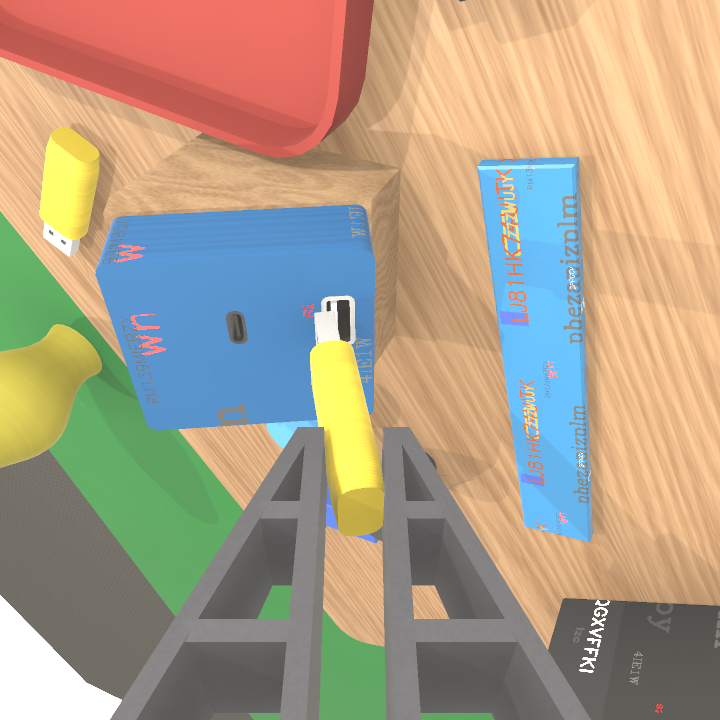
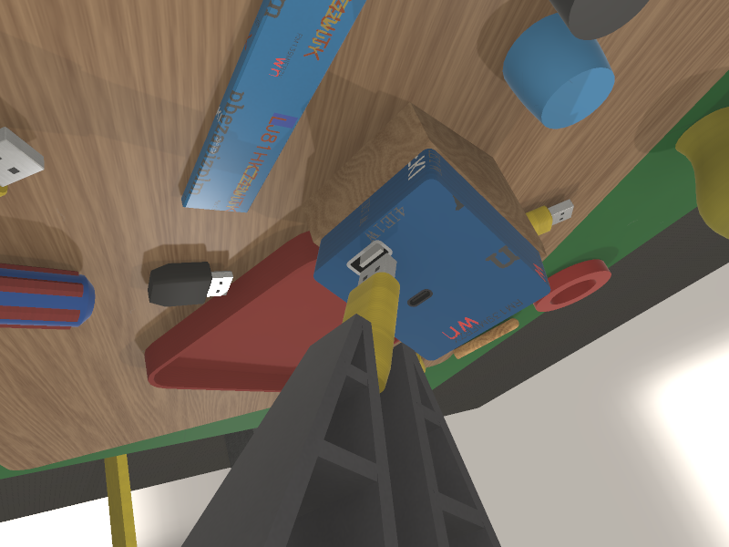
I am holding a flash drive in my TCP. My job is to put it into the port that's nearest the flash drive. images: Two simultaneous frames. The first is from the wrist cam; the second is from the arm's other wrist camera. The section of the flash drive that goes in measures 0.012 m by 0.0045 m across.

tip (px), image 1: [324, 331]
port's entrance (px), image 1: [338, 321]
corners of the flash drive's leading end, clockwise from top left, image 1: [313, 312], [333, 309], [335, 349], [316, 351]
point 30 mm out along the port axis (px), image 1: [347, 419]
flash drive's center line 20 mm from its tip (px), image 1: [337, 393]
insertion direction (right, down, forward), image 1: [-0.08, -0.69, 0.72]
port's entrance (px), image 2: [369, 258]
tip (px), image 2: [378, 267]
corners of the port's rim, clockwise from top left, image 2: [349, 264], [377, 242], [389, 252], [361, 273]
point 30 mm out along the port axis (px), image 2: [363, 328]
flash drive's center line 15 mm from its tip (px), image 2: [373, 297]
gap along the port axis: 2.0 mm
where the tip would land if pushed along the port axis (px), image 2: [378, 262]
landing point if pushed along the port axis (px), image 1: [324, 325]
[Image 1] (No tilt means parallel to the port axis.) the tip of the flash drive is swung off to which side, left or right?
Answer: left
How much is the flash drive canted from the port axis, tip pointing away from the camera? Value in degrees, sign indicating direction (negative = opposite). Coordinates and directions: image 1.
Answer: 0
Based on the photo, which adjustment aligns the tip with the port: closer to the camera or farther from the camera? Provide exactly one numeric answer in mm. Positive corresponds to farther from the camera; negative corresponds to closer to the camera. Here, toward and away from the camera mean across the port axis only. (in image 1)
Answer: -0.8
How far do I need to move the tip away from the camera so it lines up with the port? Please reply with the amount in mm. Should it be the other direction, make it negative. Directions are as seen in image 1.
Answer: -0.8
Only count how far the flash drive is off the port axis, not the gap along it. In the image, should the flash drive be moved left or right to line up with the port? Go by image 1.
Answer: Right
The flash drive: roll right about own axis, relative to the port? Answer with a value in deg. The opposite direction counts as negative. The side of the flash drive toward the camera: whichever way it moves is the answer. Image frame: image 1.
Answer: 1
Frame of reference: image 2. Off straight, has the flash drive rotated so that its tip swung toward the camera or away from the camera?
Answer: Away from the camera
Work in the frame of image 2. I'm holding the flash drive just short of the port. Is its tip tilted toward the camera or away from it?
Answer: Away from the camera.
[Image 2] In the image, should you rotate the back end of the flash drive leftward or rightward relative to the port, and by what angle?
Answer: Rightward, 4°
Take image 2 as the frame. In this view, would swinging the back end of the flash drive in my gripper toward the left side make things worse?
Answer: Yes
